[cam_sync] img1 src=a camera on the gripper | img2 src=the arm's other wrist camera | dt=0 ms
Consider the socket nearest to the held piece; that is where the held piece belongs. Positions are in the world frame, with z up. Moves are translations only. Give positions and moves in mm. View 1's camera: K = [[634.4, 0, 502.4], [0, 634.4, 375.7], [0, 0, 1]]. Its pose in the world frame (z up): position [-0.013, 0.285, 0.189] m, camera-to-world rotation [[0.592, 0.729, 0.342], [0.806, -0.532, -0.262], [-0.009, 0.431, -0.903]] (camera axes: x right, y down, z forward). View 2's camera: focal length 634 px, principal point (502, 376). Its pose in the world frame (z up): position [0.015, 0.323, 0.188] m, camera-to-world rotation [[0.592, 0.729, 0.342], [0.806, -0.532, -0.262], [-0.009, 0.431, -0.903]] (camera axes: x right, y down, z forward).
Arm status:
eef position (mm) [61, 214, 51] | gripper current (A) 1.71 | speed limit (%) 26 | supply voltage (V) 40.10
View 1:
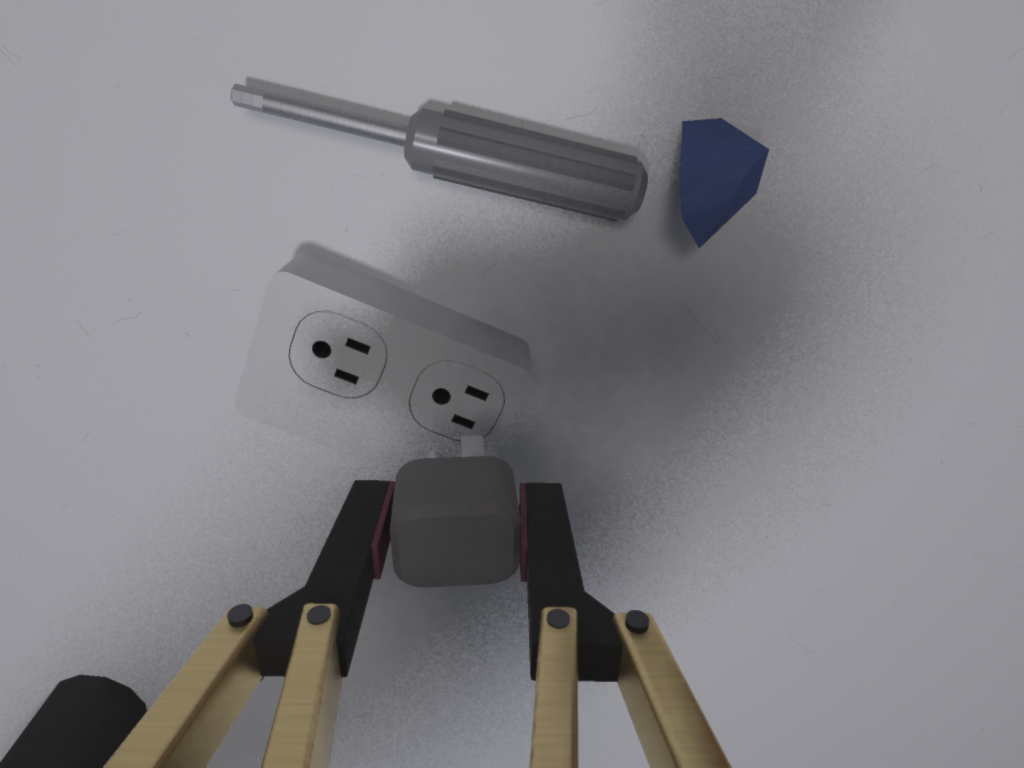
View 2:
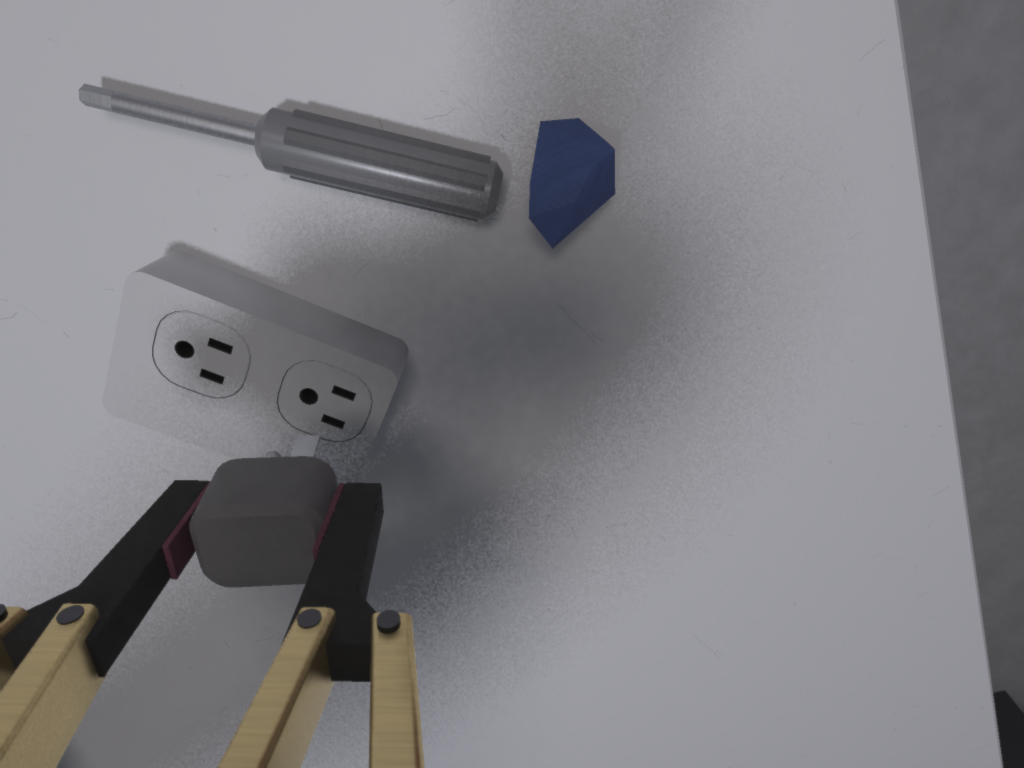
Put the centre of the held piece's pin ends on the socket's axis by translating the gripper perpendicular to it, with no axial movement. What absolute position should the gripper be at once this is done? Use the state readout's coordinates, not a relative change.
[63, 209, 51]

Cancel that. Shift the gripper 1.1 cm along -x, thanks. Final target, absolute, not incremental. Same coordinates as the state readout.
[50, 214, 51]
